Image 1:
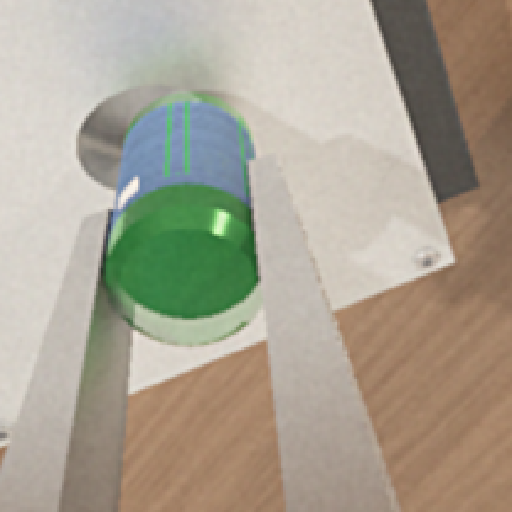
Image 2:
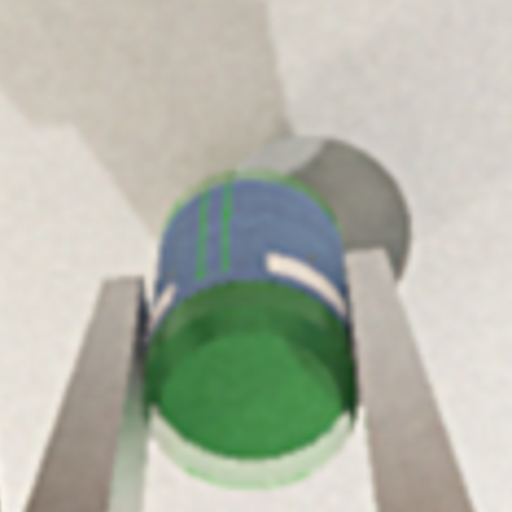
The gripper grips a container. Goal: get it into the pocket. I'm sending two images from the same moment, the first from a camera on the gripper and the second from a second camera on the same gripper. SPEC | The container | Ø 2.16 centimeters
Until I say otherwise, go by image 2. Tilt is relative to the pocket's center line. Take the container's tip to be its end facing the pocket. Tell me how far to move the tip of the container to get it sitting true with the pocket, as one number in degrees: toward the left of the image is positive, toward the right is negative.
-6°

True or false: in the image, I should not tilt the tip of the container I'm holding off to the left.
True

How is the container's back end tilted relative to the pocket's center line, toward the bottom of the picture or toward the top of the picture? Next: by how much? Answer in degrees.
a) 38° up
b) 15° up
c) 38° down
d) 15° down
d

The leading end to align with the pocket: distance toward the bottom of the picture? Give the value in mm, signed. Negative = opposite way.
-0.4

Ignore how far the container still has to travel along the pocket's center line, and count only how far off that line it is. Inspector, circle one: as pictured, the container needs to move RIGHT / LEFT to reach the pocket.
Right

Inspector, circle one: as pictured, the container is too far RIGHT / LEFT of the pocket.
Left
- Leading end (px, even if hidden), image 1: (189, 145)
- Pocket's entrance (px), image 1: (146, 141)
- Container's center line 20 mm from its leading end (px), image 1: (188, 215)
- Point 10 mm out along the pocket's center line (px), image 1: (154, 183)
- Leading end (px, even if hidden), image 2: (250, 243)
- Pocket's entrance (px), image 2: (311, 234)
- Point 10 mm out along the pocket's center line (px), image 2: (305, 252)
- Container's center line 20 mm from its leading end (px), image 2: (250, 329)
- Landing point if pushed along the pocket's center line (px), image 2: (254, 236)
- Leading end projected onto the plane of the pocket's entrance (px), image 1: (184, 127)
